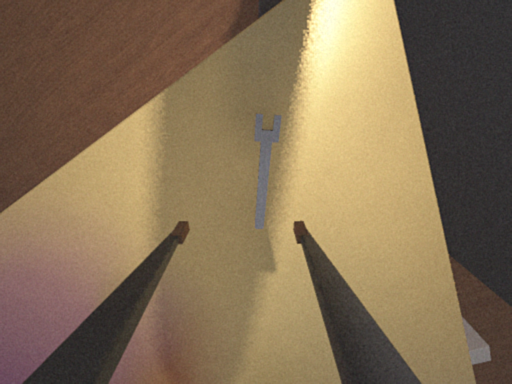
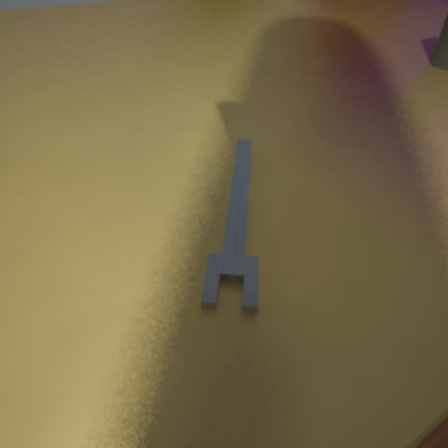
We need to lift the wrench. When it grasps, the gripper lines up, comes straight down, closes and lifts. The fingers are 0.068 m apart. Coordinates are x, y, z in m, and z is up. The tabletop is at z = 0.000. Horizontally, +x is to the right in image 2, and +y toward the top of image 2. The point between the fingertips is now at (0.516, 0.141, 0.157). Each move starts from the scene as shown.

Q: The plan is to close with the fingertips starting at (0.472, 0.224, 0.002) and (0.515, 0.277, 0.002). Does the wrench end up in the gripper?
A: No

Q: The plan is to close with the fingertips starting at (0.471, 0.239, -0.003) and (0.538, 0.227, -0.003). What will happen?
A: A finger hits the table on the way in.

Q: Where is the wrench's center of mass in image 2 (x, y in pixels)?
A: (238, 209)

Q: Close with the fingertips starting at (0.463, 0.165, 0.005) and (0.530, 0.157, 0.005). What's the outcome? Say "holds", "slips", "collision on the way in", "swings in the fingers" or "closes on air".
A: holds

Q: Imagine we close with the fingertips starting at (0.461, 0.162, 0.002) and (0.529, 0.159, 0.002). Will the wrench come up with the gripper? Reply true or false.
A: true

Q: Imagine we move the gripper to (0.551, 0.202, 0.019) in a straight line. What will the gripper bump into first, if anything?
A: Nothing
